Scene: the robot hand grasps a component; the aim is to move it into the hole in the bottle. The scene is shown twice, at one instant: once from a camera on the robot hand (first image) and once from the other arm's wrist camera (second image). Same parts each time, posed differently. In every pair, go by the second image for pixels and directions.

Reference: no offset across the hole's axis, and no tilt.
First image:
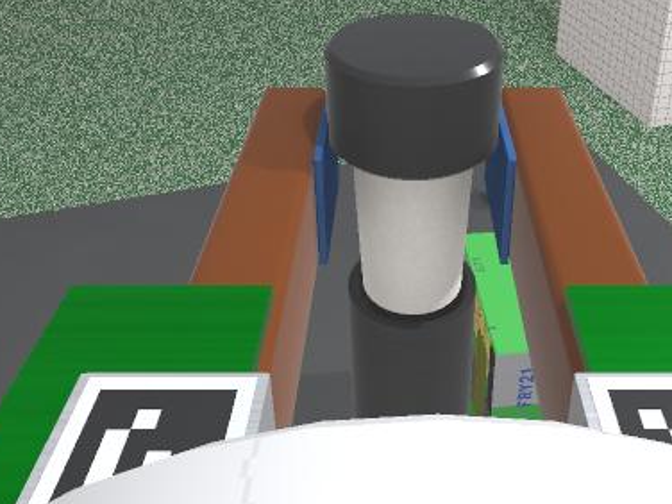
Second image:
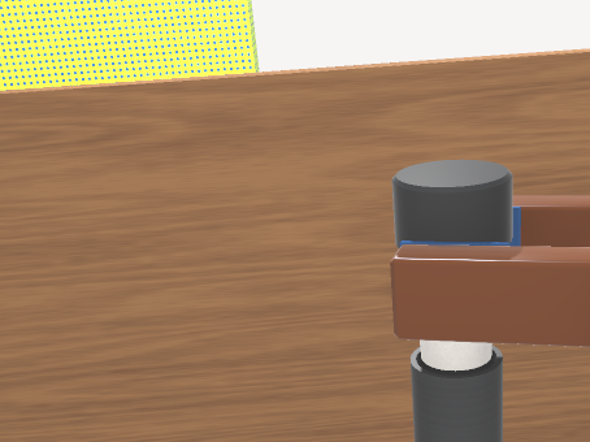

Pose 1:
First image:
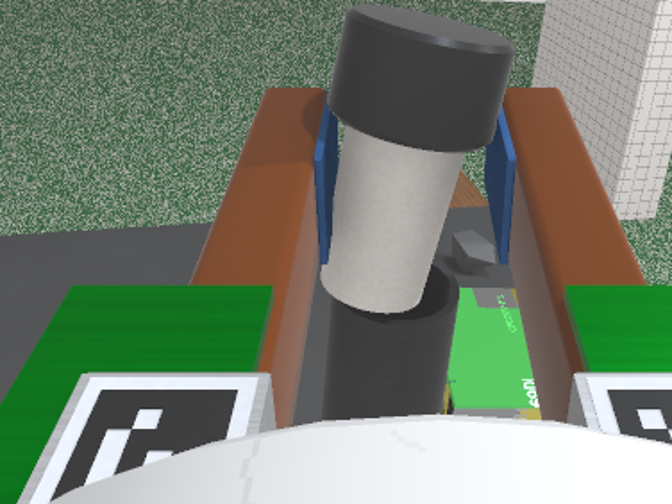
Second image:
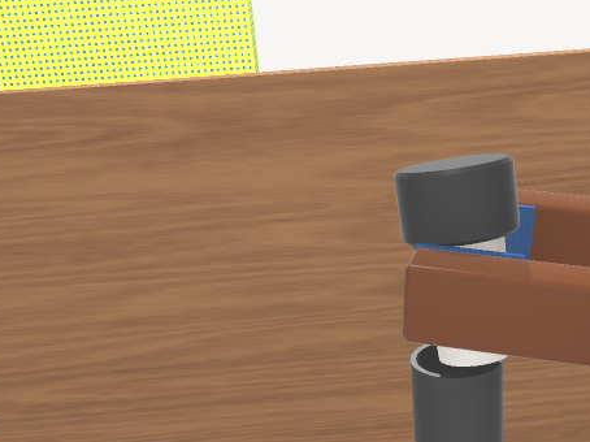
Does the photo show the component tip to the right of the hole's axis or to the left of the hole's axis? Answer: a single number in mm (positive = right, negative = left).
+4.7
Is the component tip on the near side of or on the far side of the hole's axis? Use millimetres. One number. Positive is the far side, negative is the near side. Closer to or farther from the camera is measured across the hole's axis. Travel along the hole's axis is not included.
-5.4
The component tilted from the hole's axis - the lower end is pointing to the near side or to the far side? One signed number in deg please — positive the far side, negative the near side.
-8
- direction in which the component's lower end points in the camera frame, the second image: [0.15, 0.94, 0.29]

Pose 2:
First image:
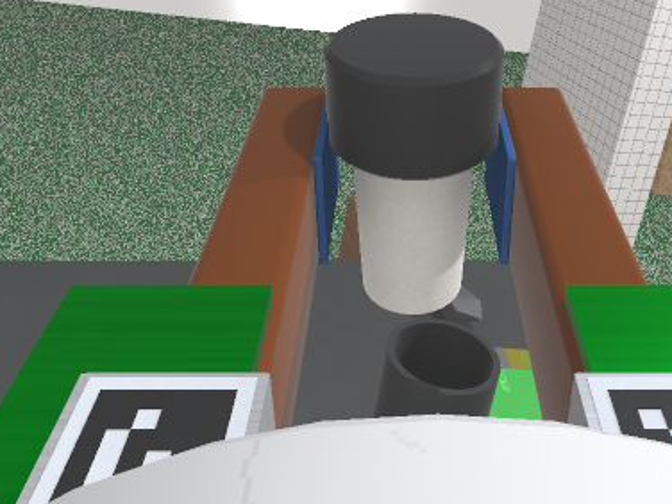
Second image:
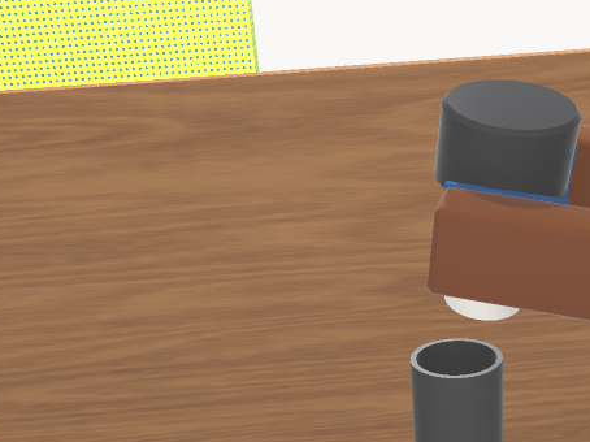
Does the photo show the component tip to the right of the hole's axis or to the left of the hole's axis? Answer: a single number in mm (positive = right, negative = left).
+6.5
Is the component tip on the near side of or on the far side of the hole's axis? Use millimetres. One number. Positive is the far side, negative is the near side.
-11.5
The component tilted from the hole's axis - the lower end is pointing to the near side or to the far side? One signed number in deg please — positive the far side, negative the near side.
+12
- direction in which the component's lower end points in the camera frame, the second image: [-0.05, 0.79, 0.61]
